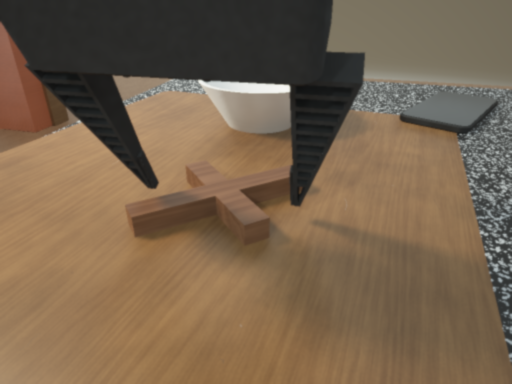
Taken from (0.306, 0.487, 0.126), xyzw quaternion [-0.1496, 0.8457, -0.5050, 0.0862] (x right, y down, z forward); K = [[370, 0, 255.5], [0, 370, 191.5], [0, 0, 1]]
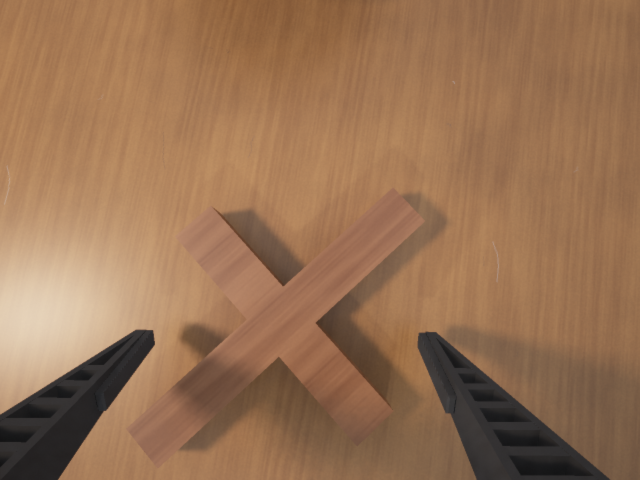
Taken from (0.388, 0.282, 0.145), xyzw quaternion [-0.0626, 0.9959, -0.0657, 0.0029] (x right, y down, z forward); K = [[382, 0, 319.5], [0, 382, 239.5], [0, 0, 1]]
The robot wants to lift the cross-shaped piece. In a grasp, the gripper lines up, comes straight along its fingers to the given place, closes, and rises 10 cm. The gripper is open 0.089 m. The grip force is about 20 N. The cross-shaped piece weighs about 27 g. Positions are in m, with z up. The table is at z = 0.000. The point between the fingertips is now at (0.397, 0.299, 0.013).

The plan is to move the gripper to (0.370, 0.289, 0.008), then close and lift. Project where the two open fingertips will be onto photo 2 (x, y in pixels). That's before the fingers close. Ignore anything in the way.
(240, 316) and (492, 318)

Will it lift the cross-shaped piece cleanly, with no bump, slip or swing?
No

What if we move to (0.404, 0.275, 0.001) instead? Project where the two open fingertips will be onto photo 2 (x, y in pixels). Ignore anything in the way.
(160, 266) and (397, 268)

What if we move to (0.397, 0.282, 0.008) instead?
(168, 286) and (419, 288)
